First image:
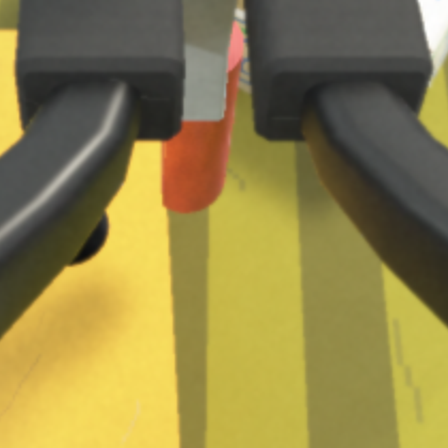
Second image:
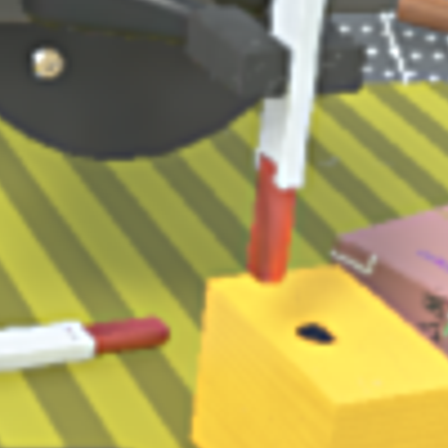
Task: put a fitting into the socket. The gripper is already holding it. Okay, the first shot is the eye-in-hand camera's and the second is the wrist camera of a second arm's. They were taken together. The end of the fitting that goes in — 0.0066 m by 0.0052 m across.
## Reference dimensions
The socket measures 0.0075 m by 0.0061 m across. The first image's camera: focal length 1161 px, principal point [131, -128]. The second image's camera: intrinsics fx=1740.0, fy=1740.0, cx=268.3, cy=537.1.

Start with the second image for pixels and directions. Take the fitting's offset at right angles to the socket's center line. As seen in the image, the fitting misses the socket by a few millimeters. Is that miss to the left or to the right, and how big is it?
To the left, 9.4 mm
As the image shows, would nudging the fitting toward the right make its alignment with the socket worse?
No
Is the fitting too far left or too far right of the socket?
left
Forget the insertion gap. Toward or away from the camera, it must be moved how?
Away from the camera
